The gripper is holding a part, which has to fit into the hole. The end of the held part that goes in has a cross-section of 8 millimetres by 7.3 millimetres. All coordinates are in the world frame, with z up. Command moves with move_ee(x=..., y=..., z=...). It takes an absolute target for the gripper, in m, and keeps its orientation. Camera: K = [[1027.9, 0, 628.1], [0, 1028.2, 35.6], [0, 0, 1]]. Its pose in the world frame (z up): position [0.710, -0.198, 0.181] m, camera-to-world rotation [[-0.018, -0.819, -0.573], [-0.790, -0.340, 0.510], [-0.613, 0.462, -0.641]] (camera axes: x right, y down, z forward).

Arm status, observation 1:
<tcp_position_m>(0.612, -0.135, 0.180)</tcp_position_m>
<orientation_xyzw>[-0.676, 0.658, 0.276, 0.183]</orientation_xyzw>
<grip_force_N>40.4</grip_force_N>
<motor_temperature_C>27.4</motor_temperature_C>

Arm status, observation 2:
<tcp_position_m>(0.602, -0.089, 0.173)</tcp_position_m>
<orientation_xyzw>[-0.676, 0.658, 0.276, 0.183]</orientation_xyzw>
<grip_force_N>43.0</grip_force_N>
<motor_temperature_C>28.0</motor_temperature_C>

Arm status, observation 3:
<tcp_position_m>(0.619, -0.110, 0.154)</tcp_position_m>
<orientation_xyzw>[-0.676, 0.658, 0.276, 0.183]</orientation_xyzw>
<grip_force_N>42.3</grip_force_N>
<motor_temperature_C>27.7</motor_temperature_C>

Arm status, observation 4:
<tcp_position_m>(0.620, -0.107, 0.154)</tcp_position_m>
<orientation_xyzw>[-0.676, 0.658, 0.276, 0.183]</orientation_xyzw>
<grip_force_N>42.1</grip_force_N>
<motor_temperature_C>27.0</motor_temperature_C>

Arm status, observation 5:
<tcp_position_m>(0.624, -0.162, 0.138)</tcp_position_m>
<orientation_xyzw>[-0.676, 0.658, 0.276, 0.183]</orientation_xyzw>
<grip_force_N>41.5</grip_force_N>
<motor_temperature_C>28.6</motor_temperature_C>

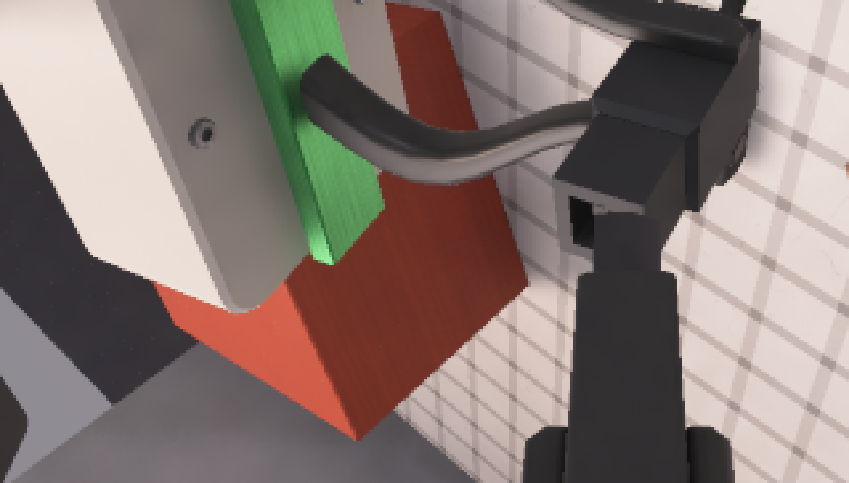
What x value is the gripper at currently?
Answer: 0.624 m
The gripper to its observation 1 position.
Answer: move_ee(x=0.612, y=-0.135, z=0.180)
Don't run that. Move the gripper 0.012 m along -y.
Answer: move_ee(x=0.624, y=-0.174, z=0.138)
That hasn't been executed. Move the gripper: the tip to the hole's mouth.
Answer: move_ee(x=0.620, y=-0.155, z=0.135)
